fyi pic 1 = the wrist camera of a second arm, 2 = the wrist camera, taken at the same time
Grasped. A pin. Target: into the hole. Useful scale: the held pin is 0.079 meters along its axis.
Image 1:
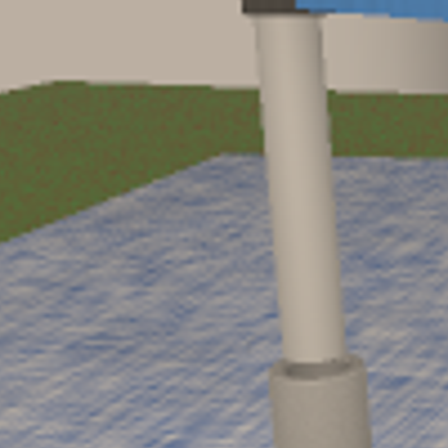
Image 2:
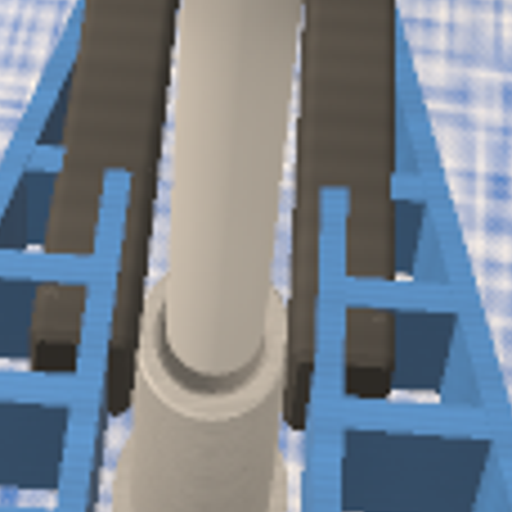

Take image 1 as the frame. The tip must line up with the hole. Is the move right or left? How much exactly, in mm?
right, 0.1 mm

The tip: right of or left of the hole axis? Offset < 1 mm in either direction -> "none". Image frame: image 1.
none

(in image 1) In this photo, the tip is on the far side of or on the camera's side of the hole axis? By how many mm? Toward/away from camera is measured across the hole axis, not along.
far side, 0.1 mm

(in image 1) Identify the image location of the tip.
[314, 352]

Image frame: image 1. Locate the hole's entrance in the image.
[316, 365]

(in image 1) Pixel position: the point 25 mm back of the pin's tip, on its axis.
[302, 204]

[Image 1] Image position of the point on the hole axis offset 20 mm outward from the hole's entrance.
[306, 247]

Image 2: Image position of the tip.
[215, 320]

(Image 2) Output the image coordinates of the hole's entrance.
[213, 332]

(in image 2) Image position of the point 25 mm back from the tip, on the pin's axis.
[226, 185]

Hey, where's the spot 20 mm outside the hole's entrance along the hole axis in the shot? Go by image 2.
[222, 226]

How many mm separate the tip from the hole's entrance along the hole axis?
2.1 mm

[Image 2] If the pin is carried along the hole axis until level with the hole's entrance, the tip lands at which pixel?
[214, 331]

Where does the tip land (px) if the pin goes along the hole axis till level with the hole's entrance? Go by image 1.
[315, 365]
